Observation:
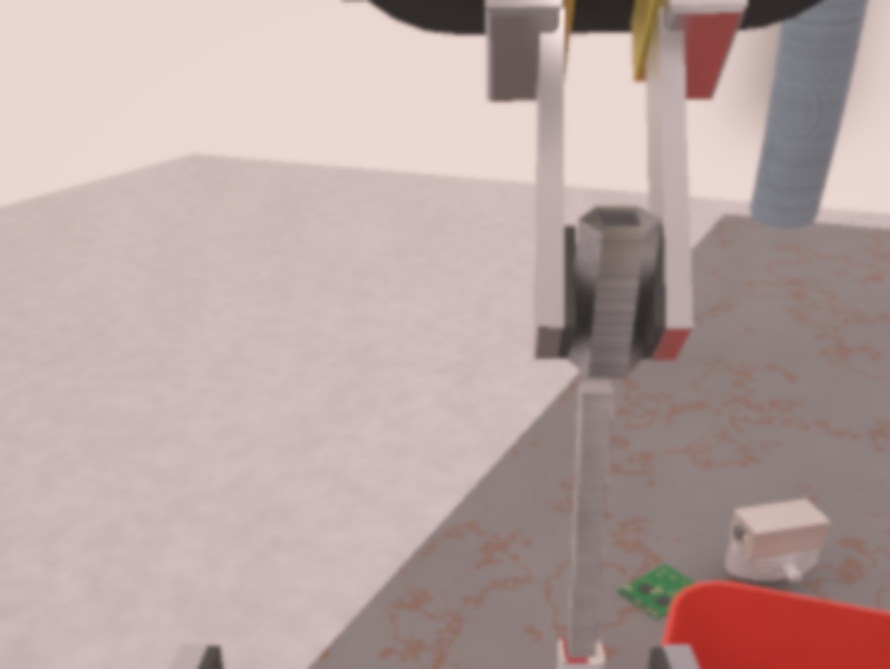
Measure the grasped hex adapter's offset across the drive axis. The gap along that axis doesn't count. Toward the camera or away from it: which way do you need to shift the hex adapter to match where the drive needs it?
Toward

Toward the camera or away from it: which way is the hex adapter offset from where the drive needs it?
Away

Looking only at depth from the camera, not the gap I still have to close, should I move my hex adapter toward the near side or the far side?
Toward the near side.

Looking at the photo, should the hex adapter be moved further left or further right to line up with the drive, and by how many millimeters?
Further left, 1.3 mm

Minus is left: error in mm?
1.3 mm

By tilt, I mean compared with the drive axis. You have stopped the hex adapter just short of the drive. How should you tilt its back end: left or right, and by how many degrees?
Left, 2.3°

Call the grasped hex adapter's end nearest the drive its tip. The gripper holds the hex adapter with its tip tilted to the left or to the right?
The tip is tilted to the left.

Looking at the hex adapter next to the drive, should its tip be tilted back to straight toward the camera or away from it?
Its tip should be tilted back toward the camera.

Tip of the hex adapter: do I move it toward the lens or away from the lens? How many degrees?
Toward the lens, 11.7°

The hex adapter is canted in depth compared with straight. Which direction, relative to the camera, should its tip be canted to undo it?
Toward the camera
